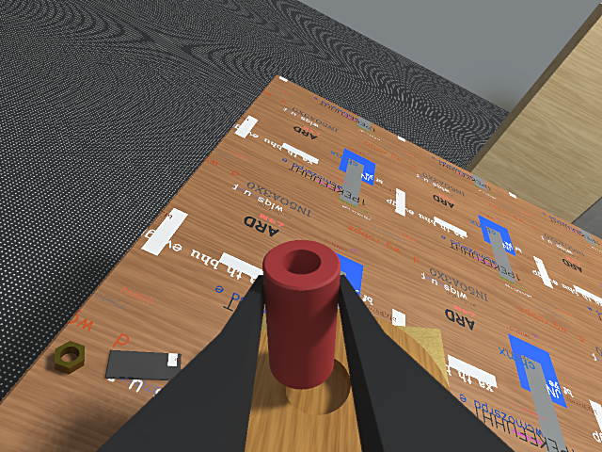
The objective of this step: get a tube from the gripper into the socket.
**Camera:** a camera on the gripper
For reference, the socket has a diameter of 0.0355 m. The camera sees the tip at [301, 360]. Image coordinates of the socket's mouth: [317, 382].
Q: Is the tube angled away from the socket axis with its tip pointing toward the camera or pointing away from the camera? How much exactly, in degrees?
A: 3.7° toward
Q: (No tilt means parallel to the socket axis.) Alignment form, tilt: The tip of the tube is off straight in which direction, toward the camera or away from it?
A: The tip is off straight by 3.7° toward the camera.
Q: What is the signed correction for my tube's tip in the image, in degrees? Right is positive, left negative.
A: 2.6°
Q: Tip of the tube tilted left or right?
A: Left
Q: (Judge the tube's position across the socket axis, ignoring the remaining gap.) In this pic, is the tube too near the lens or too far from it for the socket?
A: Too far
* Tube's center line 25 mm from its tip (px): [301, 328]
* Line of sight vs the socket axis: 30.9°
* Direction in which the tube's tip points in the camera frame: [0.00, 0.82, 0.57]
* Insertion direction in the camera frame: [0.04, 0.78, 0.62]
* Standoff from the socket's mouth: 11.5 mm
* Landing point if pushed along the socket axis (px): [302, 373]
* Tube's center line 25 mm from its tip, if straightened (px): [299, 331]
